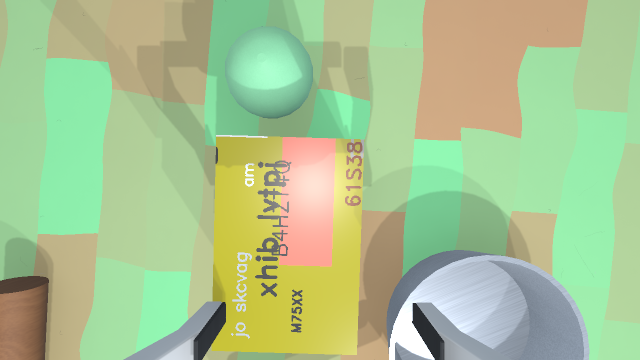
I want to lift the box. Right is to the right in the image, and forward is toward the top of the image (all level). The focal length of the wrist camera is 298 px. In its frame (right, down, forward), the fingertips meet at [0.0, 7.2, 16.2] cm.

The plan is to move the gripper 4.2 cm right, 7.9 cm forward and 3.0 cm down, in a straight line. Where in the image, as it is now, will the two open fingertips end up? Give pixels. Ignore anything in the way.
[306, 166] and [464, 167]

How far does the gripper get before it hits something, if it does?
About 1.0 cm

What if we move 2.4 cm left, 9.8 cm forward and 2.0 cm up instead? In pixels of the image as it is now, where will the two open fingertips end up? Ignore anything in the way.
[159, 124] and [374, 125]

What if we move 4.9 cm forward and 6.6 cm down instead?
[252, 207] and [385, 208]

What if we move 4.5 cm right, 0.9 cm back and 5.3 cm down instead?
[312, 290] and [452, 290]
